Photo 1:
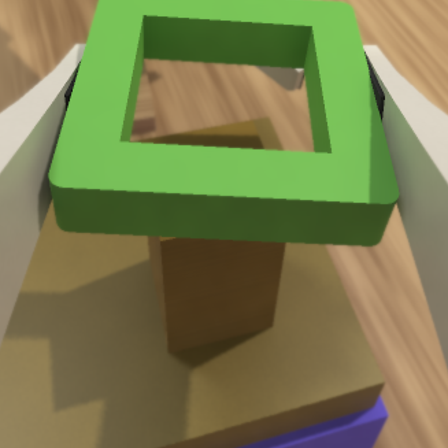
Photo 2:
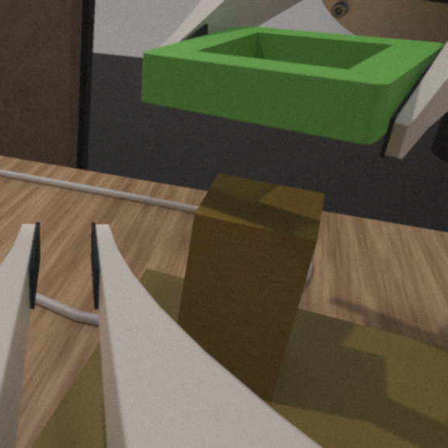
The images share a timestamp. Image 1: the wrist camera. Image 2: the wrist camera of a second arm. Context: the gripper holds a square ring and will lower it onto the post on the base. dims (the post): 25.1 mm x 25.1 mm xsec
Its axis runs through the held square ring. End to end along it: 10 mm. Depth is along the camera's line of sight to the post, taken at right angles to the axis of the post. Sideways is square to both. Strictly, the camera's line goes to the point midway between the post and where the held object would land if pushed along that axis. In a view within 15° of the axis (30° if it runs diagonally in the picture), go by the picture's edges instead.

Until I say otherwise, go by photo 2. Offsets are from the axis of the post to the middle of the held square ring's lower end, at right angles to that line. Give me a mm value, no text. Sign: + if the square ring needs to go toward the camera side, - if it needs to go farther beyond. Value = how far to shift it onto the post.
7.1
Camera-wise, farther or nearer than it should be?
Farther
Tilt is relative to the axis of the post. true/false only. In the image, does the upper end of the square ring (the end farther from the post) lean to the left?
true
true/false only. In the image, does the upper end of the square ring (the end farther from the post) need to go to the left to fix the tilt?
false
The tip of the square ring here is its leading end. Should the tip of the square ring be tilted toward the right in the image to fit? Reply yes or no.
no
